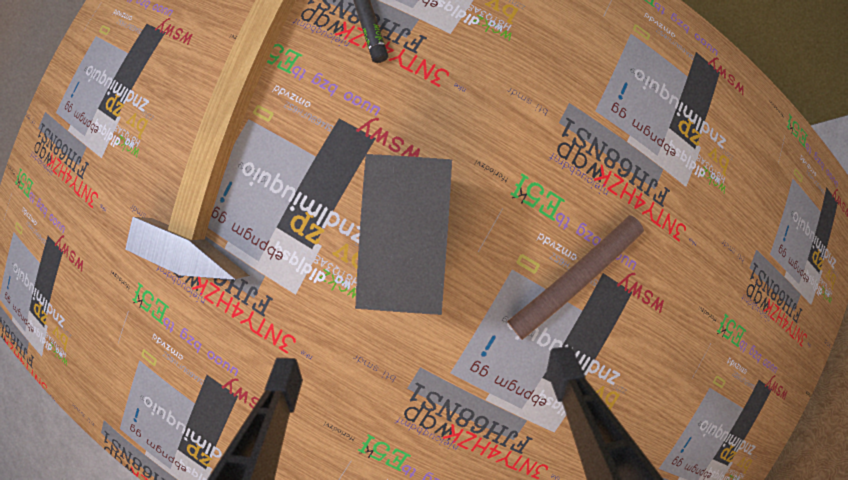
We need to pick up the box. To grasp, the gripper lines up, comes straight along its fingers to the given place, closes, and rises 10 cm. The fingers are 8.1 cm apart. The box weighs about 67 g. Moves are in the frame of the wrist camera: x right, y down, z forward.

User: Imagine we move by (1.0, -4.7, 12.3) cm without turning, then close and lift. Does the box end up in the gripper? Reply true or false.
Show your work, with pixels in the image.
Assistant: Open fingertips: (375, 231) and (506, 226)
Their height above the table: 3.5 cm
Way in: a finger hits the box at (366, 274).
Answer: false

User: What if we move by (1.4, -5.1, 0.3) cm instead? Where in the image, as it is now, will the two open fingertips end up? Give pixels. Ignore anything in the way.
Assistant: (342, 211) and (588, 204)

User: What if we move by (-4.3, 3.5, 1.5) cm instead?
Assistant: (219, 429) and (416, 438)
